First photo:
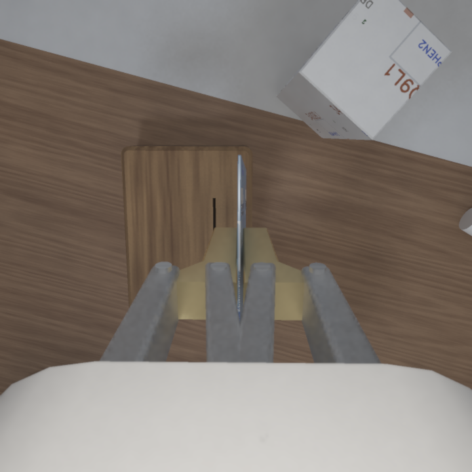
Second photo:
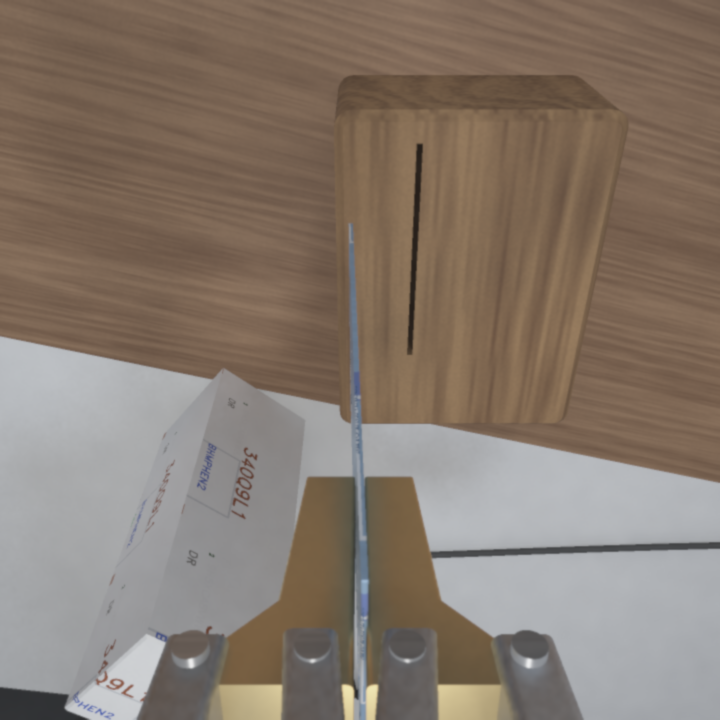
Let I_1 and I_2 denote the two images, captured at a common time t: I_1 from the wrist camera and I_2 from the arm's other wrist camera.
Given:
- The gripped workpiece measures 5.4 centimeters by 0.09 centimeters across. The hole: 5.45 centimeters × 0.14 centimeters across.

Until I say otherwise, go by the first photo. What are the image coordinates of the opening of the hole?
[214, 252]

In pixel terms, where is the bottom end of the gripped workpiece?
[244, 227]

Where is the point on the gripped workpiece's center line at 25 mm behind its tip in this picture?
[243, 231]

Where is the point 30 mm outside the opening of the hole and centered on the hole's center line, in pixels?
[210, 270]

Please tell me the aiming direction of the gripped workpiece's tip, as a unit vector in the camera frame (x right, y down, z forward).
[0.04, -0.09, 0.99]

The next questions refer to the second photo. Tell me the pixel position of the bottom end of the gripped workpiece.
[351, 321]

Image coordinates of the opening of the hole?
[414, 259]

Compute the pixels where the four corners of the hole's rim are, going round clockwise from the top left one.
[416, 147], [423, 147], [412, 352], [407, 352]

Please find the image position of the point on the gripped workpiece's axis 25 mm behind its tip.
[353, 393]

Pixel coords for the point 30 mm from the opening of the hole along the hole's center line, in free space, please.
[424, 324]

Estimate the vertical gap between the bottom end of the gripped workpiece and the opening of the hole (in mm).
5.5

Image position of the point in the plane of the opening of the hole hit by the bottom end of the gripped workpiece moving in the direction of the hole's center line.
[351, 310]

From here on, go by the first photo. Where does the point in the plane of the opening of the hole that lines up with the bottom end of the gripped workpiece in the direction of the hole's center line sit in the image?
[244, 225]

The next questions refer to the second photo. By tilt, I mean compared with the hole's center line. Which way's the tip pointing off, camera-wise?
Toward the camera.

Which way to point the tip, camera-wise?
Away from the camera.

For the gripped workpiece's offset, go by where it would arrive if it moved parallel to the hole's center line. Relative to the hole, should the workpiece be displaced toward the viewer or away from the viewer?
Toward the viewer

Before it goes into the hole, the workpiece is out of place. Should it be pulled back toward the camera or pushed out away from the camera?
Pulled back

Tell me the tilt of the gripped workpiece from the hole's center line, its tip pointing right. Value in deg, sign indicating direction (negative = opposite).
-1

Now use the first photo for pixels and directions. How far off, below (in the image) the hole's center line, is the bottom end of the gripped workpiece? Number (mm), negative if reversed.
-14.0
